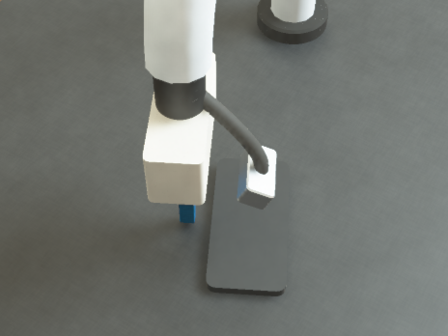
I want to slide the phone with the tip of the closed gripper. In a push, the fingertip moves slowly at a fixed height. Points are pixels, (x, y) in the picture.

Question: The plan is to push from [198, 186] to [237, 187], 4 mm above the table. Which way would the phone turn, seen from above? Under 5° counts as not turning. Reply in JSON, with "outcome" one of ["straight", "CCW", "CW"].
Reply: {"outcome": "CW"}
